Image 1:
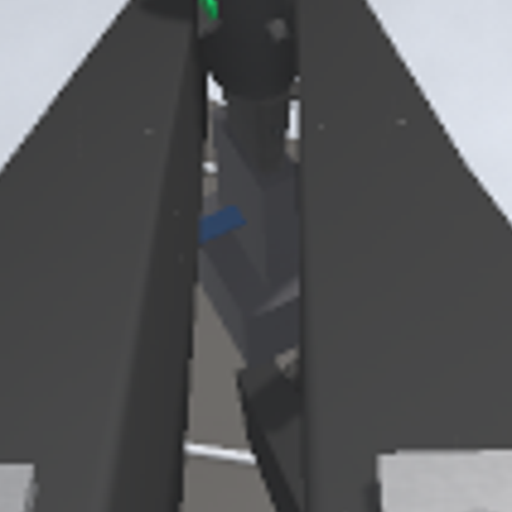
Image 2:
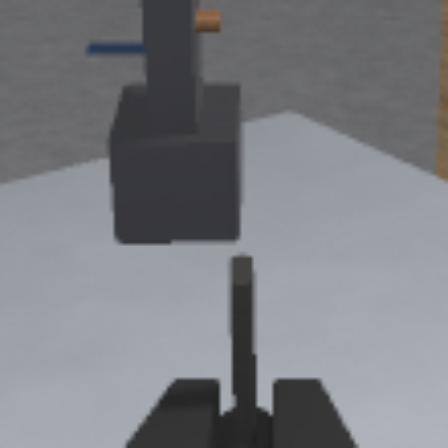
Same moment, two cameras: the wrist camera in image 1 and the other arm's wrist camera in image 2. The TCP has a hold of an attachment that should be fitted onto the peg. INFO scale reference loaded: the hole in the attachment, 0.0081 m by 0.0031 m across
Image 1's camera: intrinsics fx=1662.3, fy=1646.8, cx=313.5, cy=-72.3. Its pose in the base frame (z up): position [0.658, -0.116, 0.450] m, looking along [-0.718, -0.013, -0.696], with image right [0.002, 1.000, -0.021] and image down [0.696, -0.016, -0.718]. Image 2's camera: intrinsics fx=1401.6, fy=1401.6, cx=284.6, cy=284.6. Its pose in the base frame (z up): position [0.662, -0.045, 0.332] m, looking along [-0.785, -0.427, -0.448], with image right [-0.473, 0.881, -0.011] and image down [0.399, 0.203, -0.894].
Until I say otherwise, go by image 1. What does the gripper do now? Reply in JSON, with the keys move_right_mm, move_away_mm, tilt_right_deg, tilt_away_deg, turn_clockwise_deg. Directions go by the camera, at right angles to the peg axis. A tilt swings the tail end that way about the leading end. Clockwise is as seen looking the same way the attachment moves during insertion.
{"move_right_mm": 6.3, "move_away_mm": 2.4, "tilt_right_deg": 0, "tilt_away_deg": 0, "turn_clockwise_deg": 0}
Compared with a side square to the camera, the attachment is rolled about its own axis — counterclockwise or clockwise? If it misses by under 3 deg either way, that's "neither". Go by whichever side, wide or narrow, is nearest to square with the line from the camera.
Counterclockwise
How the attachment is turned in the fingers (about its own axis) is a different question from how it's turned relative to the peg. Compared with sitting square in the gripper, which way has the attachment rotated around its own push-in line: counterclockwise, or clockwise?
It has rotated counterclockwise, by 27 degrees.
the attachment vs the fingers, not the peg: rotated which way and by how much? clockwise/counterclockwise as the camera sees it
counterclockwise, 27°
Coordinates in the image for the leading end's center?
(264, 291)
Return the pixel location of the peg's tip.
(312, 306)
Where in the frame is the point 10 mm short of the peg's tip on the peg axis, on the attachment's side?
(312, 264)
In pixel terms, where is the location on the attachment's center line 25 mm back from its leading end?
(257, 177)
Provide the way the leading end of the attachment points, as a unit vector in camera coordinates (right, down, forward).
[0.01, 0.70, 0.71]
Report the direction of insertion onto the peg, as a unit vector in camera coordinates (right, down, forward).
[0.01, 0.70, 0.71]
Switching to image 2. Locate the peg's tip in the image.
(241, 269)
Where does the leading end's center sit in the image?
(182, 208)
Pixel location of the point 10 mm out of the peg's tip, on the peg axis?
(239, 192)
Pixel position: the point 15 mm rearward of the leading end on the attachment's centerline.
(175, 85)
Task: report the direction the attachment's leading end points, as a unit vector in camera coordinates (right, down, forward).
[0.01, 0.88, 0.47]
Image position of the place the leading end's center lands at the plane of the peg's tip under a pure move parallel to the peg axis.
(185, 268)
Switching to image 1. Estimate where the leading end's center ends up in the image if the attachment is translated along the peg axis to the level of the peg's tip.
(266, 323)
